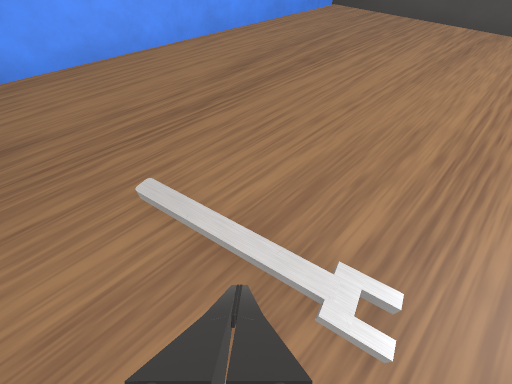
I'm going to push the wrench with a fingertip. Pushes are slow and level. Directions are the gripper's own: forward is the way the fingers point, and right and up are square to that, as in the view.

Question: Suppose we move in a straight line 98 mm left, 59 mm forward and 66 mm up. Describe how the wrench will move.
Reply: It slides along with almost no turn.
